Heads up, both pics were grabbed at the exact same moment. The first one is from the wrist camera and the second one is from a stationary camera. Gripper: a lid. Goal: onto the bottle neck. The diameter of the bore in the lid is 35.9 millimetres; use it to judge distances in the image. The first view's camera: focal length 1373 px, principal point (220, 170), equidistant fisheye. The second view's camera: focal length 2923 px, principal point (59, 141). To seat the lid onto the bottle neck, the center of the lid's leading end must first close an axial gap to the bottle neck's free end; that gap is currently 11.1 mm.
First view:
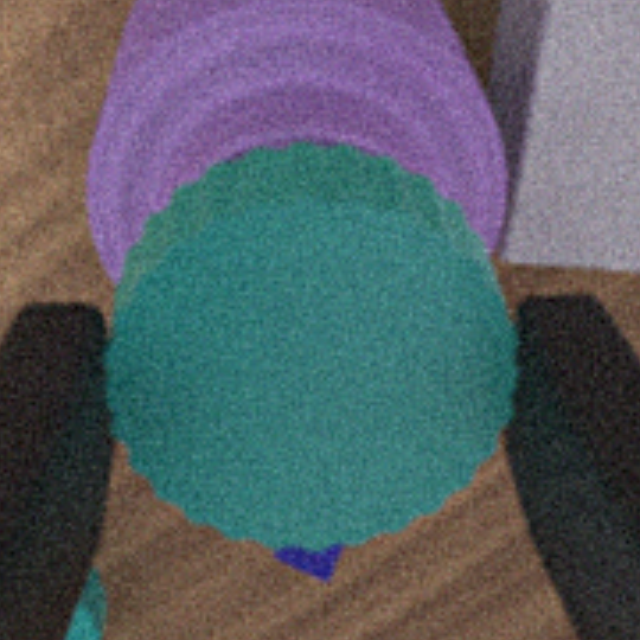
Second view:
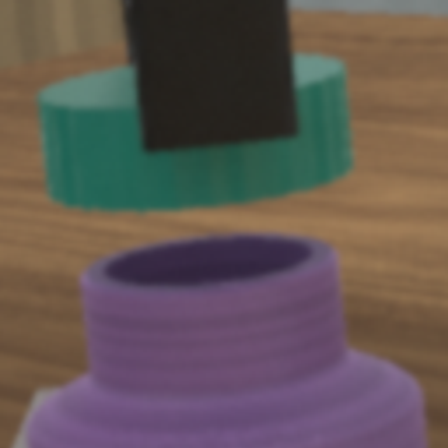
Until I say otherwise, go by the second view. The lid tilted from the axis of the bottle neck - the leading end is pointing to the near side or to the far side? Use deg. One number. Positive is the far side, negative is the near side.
0

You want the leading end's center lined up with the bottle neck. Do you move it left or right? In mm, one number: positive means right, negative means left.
0

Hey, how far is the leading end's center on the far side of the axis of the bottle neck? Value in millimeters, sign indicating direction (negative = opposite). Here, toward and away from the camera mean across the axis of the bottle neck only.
0

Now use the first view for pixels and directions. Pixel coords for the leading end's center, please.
(306, 320)

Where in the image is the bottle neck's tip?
(303, 272)

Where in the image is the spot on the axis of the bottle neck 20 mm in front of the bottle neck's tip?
(310, 363)

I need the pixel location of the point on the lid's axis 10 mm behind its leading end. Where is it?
(310, 369)

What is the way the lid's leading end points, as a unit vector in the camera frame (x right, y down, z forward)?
[0.01, -0.39, 0.92]

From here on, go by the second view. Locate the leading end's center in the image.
(200, 179)

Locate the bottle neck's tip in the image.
(208, 260)

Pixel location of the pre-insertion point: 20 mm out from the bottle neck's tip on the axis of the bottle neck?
(193, 113)

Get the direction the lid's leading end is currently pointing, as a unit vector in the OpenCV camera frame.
[0.10, 0.98, 0.16]

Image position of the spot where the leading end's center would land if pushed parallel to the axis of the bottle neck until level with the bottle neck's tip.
(208, 260)

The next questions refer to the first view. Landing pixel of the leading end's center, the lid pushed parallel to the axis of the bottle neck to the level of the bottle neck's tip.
(302, 272)
